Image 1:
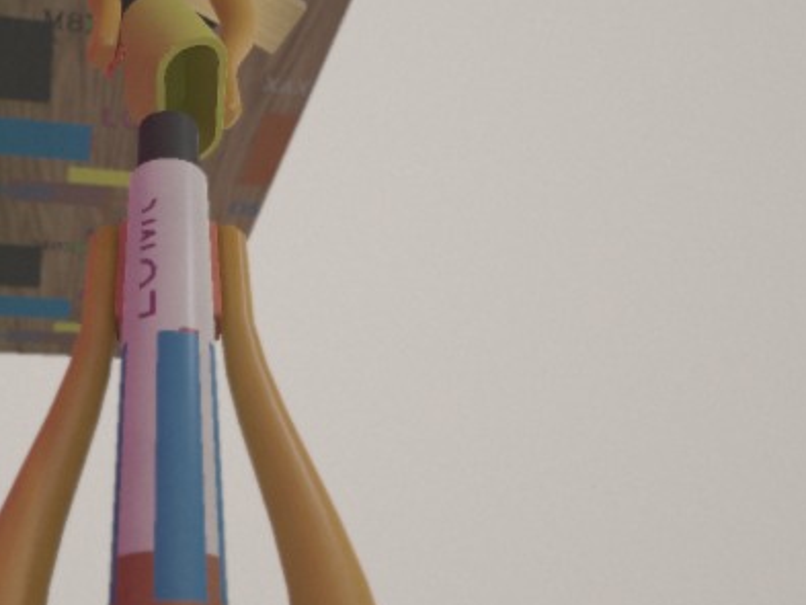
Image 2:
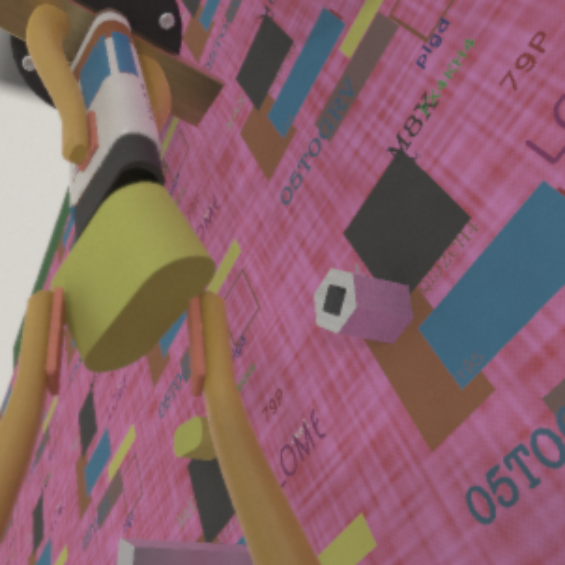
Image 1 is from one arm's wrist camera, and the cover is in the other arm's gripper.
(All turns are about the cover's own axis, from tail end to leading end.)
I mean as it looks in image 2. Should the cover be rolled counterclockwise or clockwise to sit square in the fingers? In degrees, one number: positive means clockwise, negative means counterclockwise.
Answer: -33.4

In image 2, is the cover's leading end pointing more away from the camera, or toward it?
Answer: away

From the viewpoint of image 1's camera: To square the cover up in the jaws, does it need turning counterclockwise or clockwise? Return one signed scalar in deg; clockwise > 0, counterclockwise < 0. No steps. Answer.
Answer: 33.4

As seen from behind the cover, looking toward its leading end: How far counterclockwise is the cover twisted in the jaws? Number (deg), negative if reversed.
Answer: -33.4
